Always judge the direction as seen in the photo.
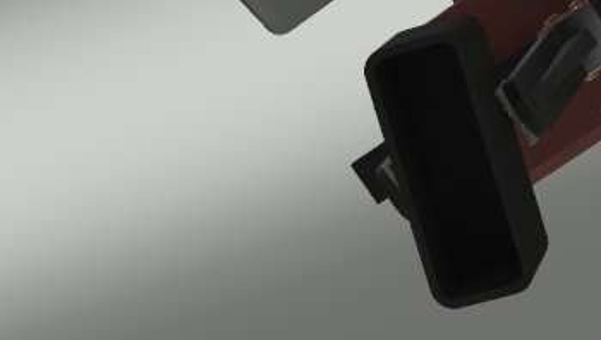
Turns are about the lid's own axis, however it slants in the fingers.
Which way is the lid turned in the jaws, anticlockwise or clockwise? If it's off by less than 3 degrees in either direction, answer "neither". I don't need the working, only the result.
clockwise
